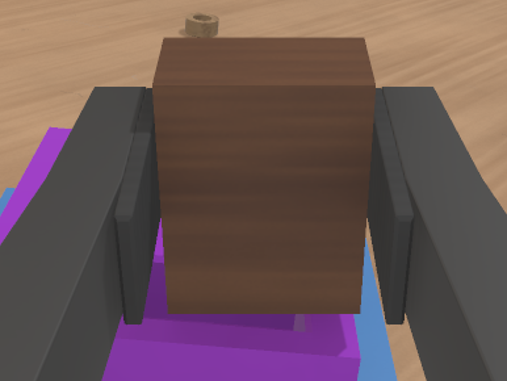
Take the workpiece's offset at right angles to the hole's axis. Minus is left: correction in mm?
-9.2 mm

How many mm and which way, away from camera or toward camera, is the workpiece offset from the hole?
1.8 mm toward the camera.

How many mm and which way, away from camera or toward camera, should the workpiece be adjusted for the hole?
1.8 mm away from the camera.

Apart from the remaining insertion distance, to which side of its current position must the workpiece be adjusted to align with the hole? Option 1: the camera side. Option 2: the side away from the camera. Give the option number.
2

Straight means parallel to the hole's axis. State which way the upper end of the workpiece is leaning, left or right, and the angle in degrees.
Left, 5.8 degrees

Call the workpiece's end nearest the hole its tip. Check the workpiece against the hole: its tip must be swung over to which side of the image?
Left

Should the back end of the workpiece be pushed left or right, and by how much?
Right, 5.8°

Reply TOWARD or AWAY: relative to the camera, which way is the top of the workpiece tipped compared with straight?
TOWARD
